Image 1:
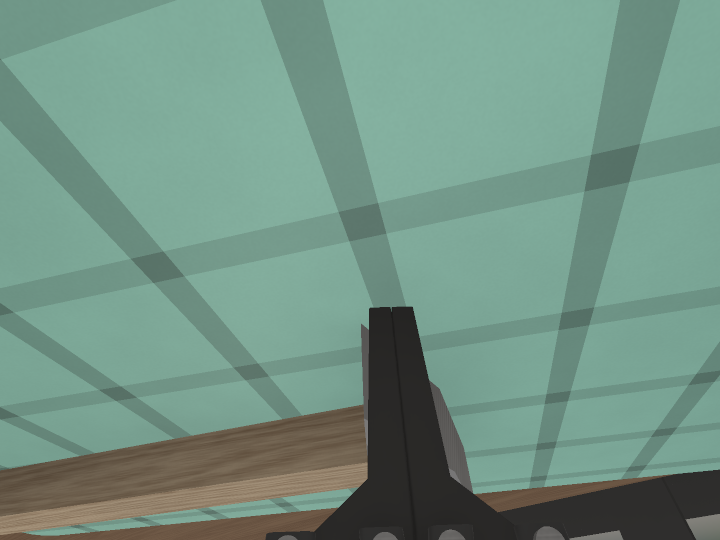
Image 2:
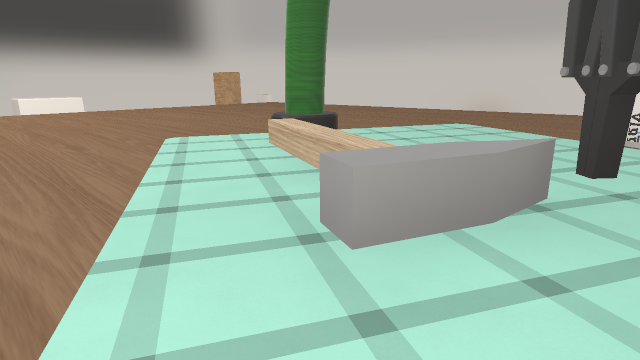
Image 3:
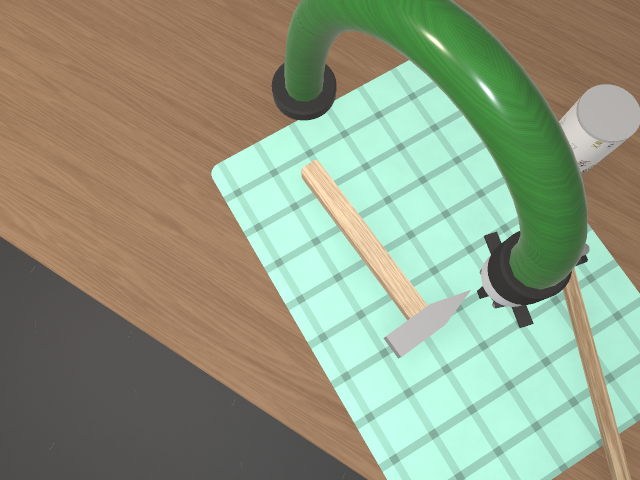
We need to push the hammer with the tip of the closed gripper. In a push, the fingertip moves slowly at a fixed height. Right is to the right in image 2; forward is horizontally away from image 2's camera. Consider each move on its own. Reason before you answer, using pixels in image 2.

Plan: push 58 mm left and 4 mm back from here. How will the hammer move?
Center of mass: (414, 177)
Path: (595, 175) to (480, 179)
The line of the push goes through the center of mass.
The fingertip meets that side 55° from head-on, so it slides along it, and the force ends up right of the center of mass.
That turns it counterclockwise.
Answer: It slides, and turns counterclockwise by about 20° (seen from above).

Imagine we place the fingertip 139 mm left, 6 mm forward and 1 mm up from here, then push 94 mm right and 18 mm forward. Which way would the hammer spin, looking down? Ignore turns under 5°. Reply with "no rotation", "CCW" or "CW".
Center of mass: (414, 177)
Path: (311, 174) to (483, 165)
Looking along the push, its line passes 21 mm left of the center of mass.
Pushing on the left turns it clockwise.
Answer: CW

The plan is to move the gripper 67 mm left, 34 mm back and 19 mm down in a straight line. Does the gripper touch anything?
Path of the gripper's tip: (595, 175) to (483, 241)
Height above the table: 13 mm to -6 mm
After 24 mm, a finger hits the hammer at (545, 141).
Answer: Yes

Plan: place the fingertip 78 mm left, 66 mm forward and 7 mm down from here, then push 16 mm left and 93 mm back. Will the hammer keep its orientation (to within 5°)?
Center of mass: (414, 177)
Path: (406, 163) to (417, 209)
The line of the push goes through the center of mass.
The fingertip meets that side 58° from head-on, so it slides along it, and the force ends up right of the center of mass.
That turns it counterclockwise.
Answer: No

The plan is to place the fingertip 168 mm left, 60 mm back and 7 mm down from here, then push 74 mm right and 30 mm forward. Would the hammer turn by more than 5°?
Center of mass: (414, 177)
Path: (222, 242) to (418, 210)
Looking along the push, its line passes 21 mm right of the center of mass.
Pushing on the right turns it counterclockwise.
Answer: Yes

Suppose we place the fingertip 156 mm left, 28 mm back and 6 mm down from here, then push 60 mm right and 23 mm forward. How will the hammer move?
Center of mass: (414, 177)
Path: (271, 209) to (401, 192)
Looking along the push, its line passes 3 mm left of the center of mass.
That leaves almost no lever to turn it.
Answer: It slides along with almost no turn.

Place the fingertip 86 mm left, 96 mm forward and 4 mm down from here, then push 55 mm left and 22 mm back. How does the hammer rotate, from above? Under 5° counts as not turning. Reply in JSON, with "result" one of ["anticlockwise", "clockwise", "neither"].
Center of mass: (414, 177)
Path: (386, 151) to (311, 158)
Looking along the push, its line passes 93 mm right of the center of mass.
Pushing on the right turns it counterclockwise.
Answer: {"result": "anticlockwise"}

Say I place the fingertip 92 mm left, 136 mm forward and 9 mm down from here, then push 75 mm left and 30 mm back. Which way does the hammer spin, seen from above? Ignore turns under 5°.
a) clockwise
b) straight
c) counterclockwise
Center of mass: (414, 177)
Path: (371, 148) to (279, 156)
Looking along the push, its line passes 132 mm right of the center of mass.
Pushing on the right turns it counterclockwise.
Answer: c
